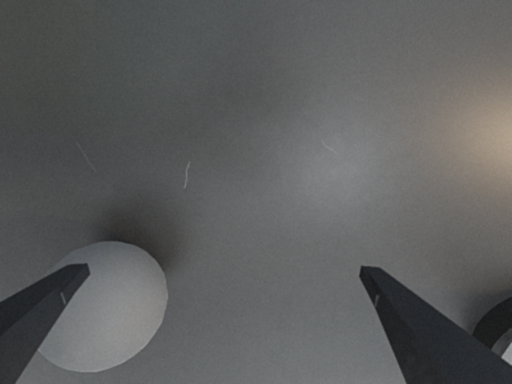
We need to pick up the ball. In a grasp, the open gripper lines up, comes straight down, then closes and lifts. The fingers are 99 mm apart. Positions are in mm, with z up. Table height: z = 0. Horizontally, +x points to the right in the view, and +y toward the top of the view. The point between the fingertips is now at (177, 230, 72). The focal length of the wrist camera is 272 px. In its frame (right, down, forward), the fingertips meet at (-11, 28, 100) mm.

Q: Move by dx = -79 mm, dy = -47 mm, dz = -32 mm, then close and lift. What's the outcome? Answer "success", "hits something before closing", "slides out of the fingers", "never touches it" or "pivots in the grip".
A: success
